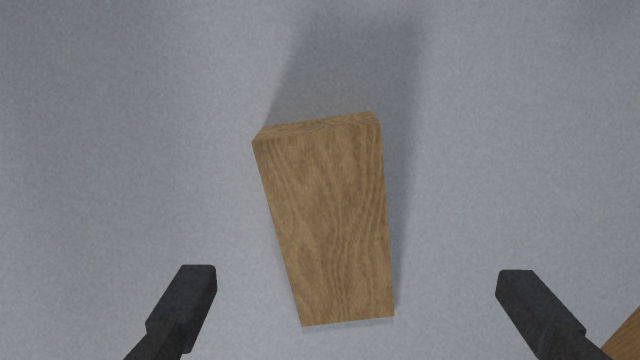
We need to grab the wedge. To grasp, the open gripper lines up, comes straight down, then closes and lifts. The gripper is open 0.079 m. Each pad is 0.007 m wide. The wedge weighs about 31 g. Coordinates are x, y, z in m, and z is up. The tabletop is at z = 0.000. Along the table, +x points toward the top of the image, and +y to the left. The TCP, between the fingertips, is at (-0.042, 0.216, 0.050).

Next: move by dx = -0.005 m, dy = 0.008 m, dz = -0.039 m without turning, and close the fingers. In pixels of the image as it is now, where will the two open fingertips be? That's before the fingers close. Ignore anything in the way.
(224, 232) and (431, 235)

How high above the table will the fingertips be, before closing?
0.011 m

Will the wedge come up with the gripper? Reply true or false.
true

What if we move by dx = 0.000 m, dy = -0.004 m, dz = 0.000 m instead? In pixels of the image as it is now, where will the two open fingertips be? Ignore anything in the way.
(232, 278) and (511, 283)

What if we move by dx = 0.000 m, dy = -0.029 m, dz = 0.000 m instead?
(318, 278) and (598, 283)

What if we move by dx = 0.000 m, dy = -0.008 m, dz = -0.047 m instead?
(267, 212) and (466, 215)

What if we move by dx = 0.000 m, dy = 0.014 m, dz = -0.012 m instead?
(182, 257) and (436, 261)

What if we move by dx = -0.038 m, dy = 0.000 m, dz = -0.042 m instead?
(249, 301) and (439, 304)
